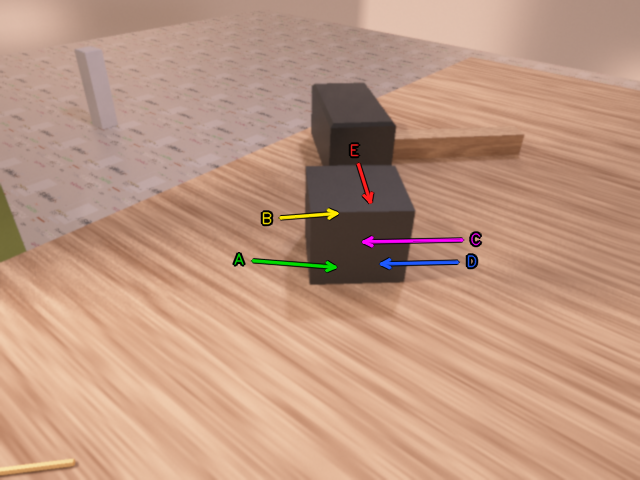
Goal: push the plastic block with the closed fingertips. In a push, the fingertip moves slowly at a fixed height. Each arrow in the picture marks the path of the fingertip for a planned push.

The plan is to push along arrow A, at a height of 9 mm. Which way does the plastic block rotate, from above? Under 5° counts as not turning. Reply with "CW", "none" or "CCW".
CCW

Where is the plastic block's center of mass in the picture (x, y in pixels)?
[353, 223]
